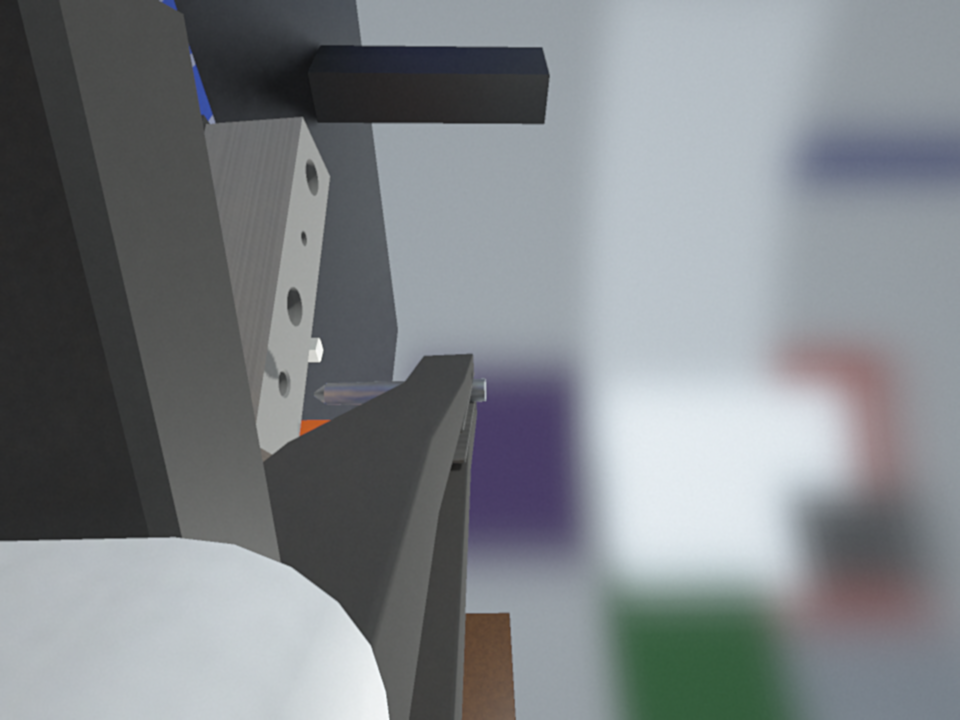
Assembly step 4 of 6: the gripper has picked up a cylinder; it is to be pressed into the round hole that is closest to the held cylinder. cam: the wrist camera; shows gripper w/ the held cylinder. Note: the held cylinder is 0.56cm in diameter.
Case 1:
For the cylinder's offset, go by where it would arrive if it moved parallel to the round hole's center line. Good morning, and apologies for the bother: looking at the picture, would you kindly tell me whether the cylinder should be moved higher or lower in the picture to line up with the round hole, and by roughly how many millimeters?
Higher, by 3.0 mm
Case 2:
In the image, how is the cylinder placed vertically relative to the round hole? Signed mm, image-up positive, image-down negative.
-3.0 mm
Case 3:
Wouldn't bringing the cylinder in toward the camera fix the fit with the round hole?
Yes
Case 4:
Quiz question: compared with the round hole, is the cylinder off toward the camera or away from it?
Away from it
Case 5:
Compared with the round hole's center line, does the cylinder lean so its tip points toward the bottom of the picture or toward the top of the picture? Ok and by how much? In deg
Up, 0.7 degrees
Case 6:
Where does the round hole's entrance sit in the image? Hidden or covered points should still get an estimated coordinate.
[284, 383]
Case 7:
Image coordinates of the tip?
[314, 394]
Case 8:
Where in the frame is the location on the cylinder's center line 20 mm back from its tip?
[392, 392]
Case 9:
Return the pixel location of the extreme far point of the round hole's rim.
[289, 383]
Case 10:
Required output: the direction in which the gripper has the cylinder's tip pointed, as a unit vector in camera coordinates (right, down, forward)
[-1.00, 0.03, 0.08]
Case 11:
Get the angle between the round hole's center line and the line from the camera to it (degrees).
67.1 degrees
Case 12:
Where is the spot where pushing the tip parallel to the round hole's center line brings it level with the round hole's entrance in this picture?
[291, 395]
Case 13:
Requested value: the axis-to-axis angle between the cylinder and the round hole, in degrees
1.0 degrees
